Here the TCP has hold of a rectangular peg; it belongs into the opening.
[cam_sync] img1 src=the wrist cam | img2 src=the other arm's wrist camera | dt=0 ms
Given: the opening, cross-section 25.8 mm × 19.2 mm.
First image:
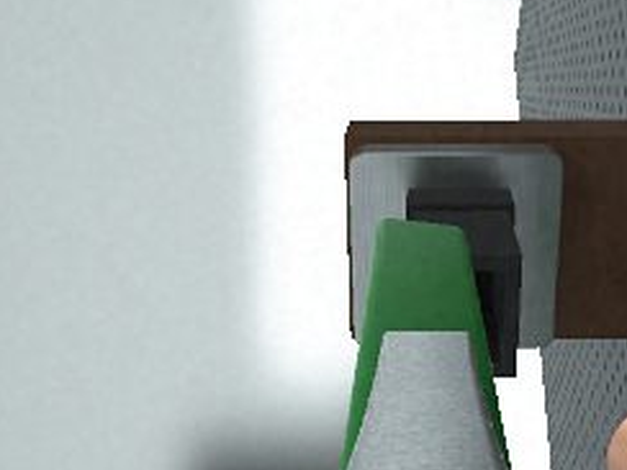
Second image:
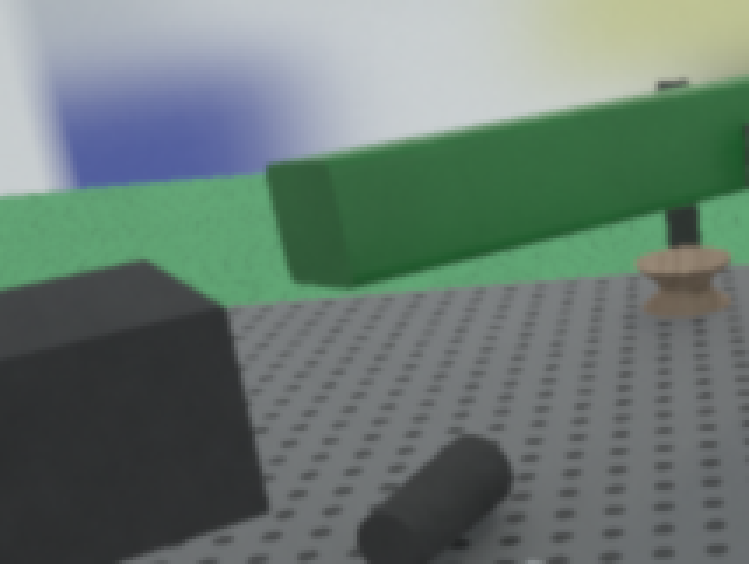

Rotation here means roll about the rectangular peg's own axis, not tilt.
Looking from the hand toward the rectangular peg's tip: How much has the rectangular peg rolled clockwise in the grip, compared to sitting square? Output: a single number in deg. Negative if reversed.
7
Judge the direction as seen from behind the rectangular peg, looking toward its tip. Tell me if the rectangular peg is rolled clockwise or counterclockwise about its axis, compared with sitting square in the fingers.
clockwise
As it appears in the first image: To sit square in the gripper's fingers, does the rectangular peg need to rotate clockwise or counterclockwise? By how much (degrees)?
7° counterclockwise
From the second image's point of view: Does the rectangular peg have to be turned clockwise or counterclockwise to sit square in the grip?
clockwise
